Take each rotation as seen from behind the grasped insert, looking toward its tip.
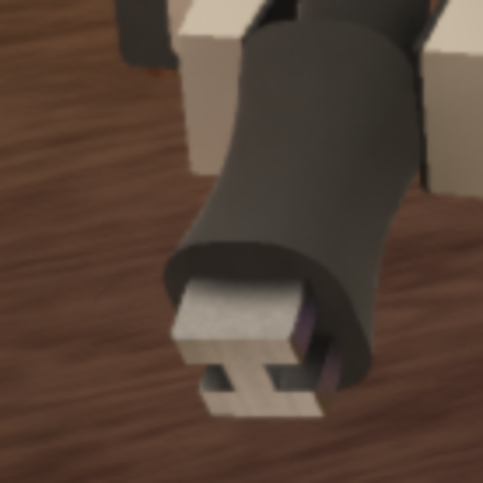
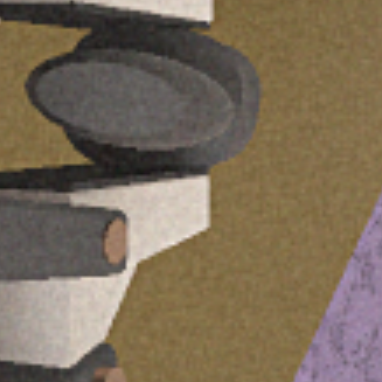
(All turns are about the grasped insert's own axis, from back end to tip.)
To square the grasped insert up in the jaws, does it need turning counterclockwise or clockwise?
Counterclockwise
